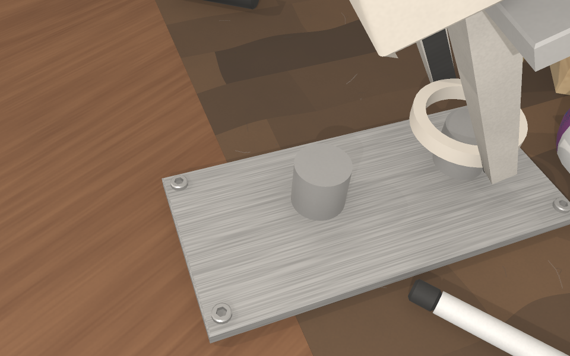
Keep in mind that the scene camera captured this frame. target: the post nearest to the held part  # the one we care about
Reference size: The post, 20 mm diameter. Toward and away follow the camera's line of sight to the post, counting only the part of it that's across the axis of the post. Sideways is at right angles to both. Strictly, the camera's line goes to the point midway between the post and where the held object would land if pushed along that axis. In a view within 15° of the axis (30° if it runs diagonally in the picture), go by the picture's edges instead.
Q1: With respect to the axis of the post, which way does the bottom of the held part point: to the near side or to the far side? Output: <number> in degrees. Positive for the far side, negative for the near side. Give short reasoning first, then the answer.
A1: Bottom at [464, 127]
10 mm back along its center line: [473, 106]
If it were straight, that would be at [473, 106]
The difference has a component of 0.0 px to the near side
At about 1.78 px/mm, that's 0.0 / 1.78 = 0.0 mm
Its tail end leans asin(0.0 / 10) = 0° that way
Answer: 0
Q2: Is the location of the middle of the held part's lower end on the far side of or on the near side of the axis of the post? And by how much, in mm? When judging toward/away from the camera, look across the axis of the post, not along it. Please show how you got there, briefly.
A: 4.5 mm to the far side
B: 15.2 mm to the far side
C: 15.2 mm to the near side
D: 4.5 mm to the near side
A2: Bottom at [464, 127], post at [472, 126]
Gap along the axis ≈ 2.1 mm
Pushed straight on, it lands at [462, 131]
Its miss has a component of 8.0 px to the near side
Scale that way ≈ 1.76 px/mm
Offset = 8.0 / 1.76 = 4.5 mm
Answer: D
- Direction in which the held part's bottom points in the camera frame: [-0.05, 0.65, 0.75]
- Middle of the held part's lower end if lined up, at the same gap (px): [474, 122]
